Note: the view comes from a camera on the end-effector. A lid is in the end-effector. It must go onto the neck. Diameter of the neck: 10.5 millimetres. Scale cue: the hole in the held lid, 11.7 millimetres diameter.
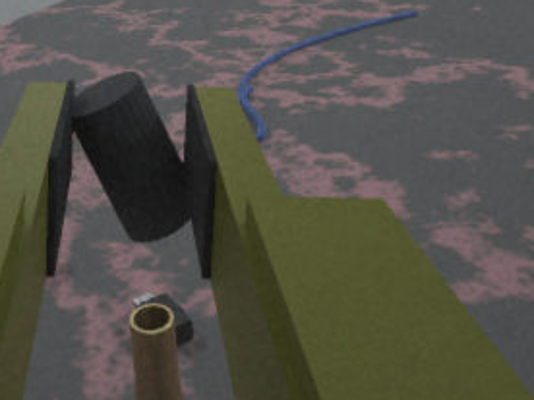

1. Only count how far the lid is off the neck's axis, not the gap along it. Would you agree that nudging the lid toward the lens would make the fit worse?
Yes
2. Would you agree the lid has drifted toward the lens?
Yes
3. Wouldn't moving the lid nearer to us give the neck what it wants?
No
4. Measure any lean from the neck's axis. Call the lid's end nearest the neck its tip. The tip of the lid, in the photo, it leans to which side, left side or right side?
right
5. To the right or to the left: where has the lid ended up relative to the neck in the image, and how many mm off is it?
To the right, 4.7 mm
